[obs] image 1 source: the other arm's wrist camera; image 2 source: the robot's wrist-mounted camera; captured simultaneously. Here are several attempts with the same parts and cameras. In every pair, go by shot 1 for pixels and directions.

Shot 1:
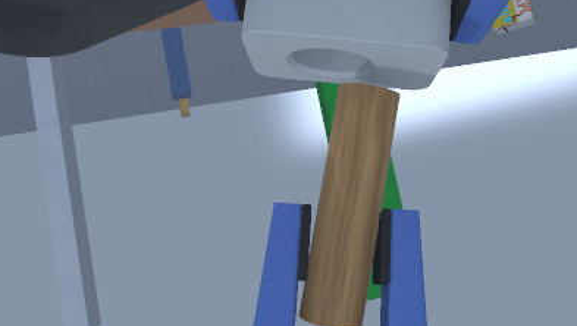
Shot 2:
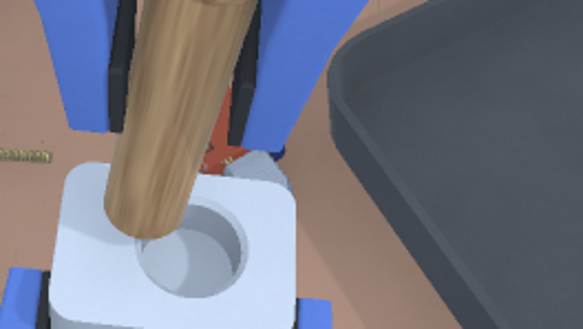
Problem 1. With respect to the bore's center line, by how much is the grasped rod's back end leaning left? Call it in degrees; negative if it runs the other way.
+5

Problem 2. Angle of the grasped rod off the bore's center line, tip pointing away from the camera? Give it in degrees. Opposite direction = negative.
-7
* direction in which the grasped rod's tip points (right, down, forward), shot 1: [0.17, -0.98, 0.10]
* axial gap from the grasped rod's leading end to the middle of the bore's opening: 3.6 mm

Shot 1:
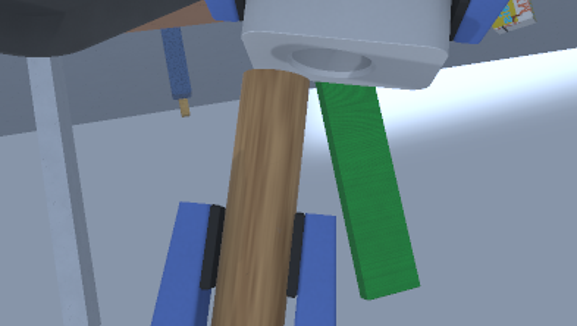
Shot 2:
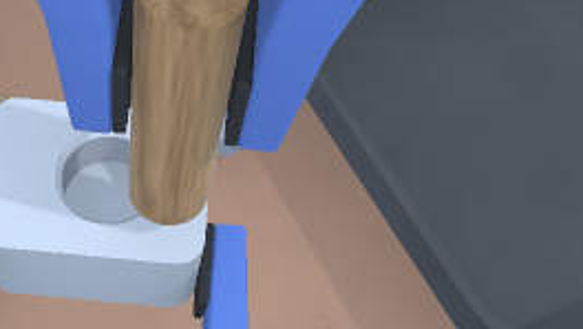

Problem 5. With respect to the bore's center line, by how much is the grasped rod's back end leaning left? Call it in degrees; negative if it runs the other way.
0

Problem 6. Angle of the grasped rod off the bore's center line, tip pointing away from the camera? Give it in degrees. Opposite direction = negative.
-2
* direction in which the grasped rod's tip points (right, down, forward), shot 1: [0.09, -0.98, 0.19]
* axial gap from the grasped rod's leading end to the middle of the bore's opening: 5.6 mm

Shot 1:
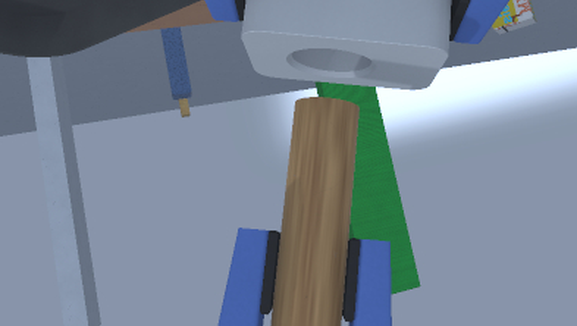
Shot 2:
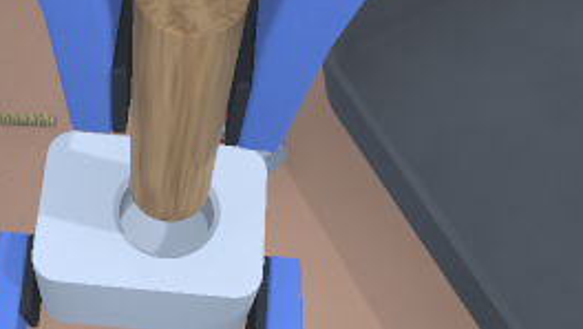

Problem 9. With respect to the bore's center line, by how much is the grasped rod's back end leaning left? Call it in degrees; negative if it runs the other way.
0

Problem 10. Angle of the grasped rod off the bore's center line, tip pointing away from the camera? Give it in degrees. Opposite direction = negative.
0
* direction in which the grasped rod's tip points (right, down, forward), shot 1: [0.09, -0.97, 0.22]
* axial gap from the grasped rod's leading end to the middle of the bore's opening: 9.2 mm

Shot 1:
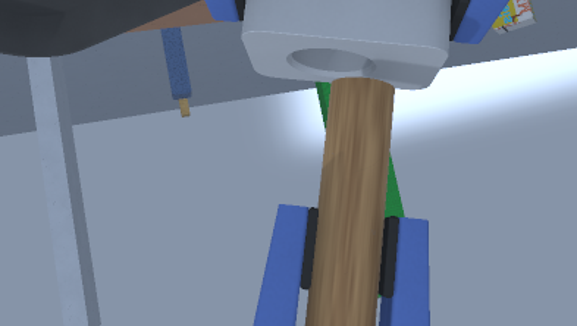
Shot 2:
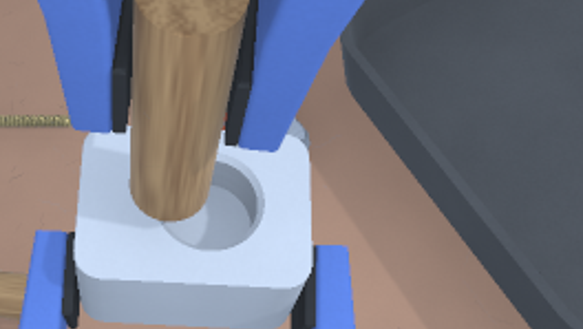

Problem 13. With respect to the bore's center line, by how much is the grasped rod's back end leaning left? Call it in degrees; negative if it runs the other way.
+1

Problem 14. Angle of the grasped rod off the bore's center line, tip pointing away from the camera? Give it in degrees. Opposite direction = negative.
0
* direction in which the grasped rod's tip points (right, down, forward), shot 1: [0.10, -0.97, 0.22]
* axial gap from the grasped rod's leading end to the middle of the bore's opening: 4.3 mm
